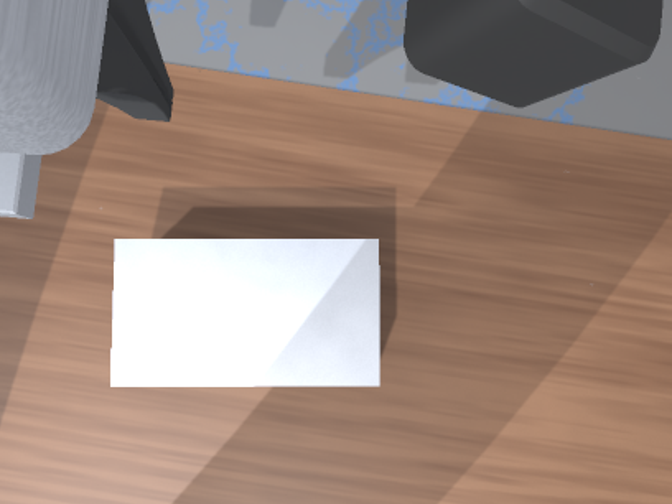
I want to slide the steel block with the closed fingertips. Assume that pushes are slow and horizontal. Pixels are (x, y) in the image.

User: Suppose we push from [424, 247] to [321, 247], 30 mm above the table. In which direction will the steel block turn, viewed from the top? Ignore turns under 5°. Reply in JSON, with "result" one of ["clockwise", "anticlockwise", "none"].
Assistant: {"result": "anticlockwise"}

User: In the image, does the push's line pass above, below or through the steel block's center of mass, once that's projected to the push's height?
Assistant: Above it

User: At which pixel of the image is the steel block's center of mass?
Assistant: [254, 311]

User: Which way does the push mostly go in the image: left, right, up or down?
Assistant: left
